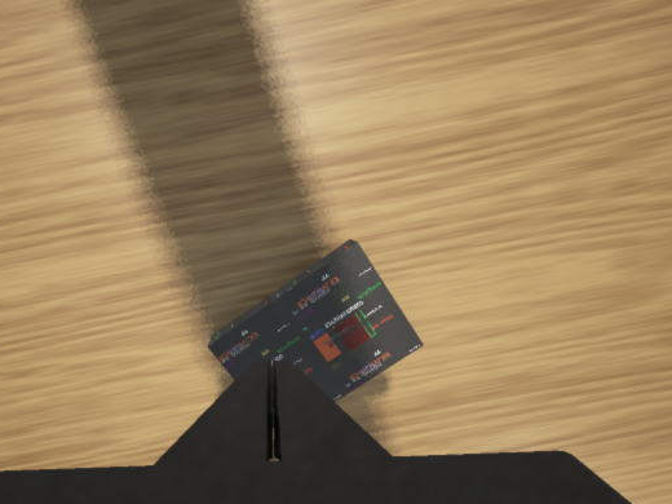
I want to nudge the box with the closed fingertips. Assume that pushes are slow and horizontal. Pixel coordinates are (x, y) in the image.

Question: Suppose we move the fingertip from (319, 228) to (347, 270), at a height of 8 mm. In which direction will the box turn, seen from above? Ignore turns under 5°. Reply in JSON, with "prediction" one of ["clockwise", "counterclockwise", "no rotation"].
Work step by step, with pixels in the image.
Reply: In the image, it goes mostly down.
The center of mass is at (314, 339).
The push's line passes right of the center of mass.
Pushing down, right of the center of mass, turns it clockwise.
Answer: {"prediction": "clockwise"}
